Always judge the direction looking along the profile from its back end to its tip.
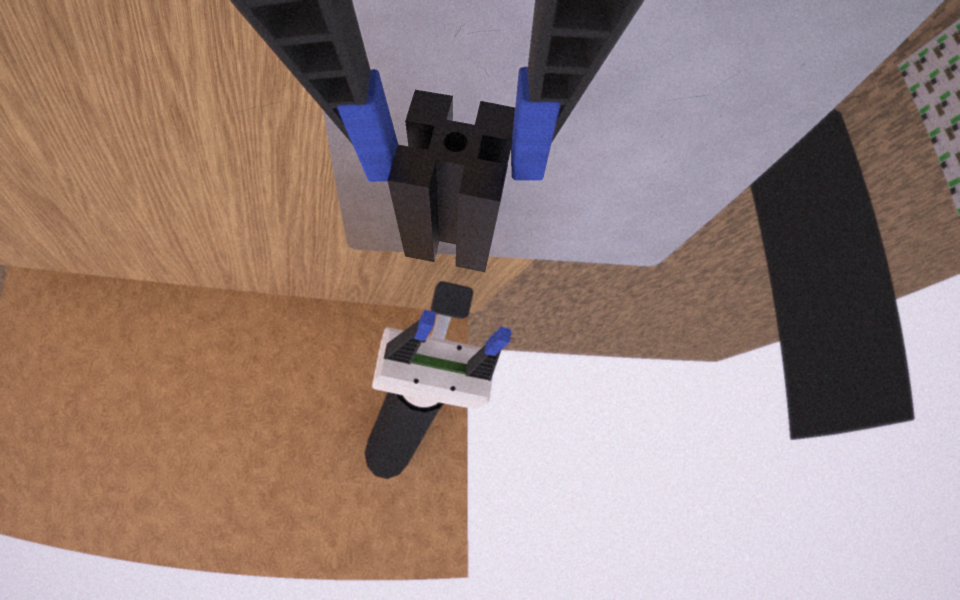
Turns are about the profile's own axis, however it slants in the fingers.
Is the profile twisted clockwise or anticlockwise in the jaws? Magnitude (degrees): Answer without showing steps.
11° clockwise
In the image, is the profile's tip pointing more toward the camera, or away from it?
Away
